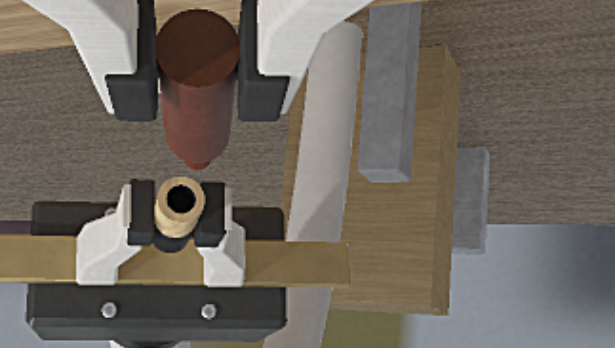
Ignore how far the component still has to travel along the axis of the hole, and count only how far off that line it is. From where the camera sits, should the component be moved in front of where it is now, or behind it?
in front
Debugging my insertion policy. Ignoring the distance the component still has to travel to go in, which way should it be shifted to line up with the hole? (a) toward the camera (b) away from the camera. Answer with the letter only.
a
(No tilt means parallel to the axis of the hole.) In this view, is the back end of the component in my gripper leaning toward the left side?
Yes
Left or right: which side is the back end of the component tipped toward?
Left
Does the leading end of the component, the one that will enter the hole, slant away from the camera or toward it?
away
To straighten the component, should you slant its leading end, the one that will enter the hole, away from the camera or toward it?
toward
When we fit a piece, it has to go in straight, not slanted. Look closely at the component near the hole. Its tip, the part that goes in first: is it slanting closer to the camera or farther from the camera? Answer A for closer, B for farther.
B
